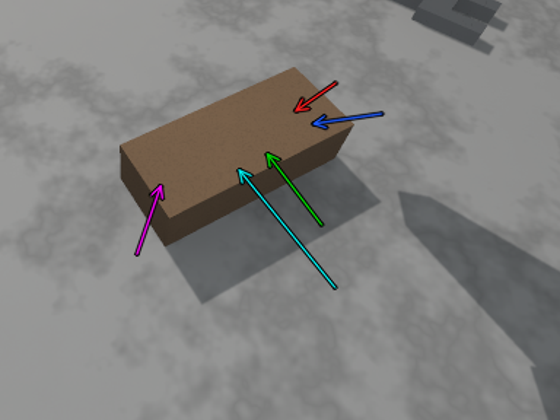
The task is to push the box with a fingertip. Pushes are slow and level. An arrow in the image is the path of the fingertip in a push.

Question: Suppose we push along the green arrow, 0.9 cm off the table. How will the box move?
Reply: It slides, and turns counterclockwise by about 30° (seen from above).
